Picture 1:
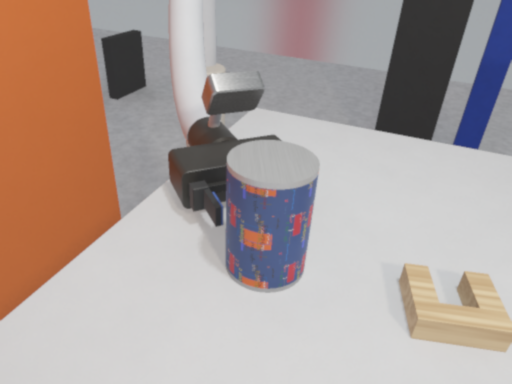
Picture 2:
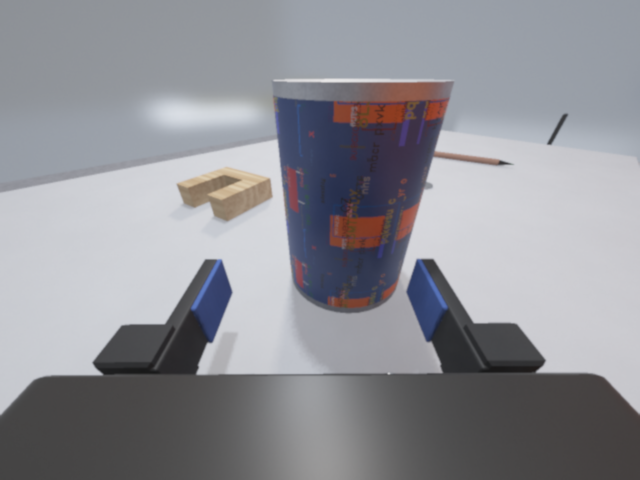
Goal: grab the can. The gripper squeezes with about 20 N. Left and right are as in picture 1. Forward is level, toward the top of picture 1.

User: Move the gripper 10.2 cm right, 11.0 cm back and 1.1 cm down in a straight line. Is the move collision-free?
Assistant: No
